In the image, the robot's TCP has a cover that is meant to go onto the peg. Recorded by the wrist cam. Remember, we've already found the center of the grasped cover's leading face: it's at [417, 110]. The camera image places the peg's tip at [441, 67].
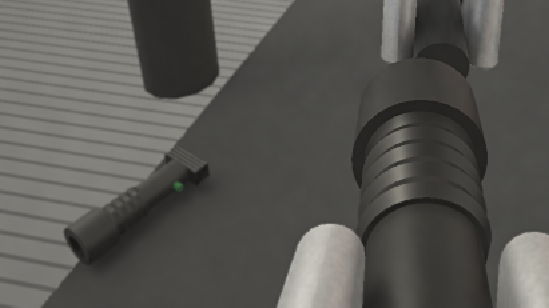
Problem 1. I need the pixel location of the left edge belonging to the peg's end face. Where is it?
[413, 68]
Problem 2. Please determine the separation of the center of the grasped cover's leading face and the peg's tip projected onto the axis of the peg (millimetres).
21.1 mm
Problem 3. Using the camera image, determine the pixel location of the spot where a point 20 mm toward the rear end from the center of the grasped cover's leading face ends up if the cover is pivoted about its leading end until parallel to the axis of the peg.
[417, 179]
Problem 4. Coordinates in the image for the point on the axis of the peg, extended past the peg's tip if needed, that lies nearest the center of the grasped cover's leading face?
[444, 121]
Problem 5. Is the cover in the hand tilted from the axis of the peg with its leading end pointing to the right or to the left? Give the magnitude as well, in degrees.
left, 2°
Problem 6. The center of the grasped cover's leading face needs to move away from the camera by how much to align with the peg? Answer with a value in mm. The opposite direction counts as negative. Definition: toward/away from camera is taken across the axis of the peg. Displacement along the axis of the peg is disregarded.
3.1
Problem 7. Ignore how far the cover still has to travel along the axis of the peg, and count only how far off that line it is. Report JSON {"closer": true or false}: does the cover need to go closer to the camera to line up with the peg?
{"closer": false}
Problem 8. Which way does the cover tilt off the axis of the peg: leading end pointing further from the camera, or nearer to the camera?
further
